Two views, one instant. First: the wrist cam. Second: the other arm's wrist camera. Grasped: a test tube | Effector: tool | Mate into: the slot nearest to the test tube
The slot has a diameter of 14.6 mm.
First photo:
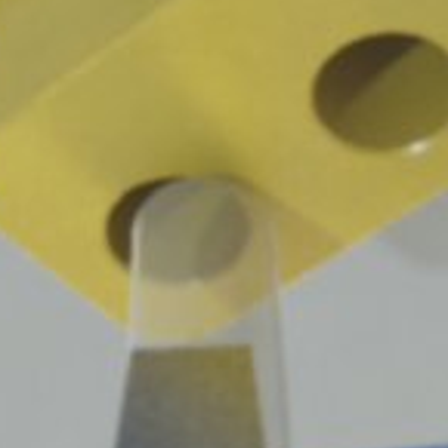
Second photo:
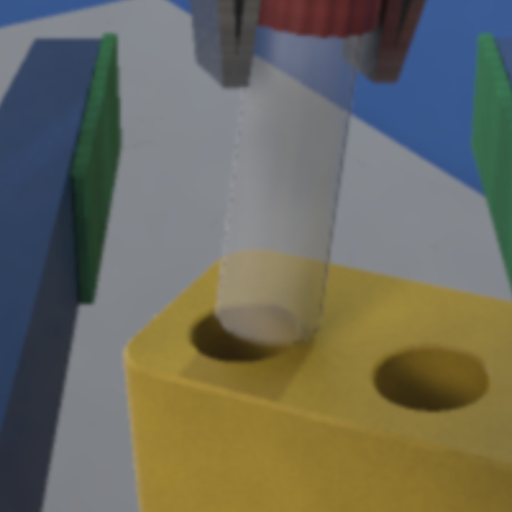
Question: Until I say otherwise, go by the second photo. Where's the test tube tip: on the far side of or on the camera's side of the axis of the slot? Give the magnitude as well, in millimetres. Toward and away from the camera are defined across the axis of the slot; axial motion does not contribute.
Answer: Camera's side, 1.9 mm
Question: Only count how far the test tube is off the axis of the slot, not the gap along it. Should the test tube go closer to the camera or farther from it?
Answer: Farther
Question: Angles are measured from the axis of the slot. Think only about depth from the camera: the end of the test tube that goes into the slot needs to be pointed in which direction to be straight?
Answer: Away from the camera
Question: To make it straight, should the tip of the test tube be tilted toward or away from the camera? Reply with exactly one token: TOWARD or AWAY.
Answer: AWAY
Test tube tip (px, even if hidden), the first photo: (203, 230)
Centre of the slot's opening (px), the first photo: (176, 233)
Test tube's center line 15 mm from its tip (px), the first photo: (205, 318)
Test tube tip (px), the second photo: (267, 322)
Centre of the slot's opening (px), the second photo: (244, 331)
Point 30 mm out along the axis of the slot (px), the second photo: (230, 129)
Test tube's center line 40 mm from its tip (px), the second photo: (304, 39)
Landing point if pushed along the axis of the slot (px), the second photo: (268, 336)
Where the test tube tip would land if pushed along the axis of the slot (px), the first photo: (203, 215)
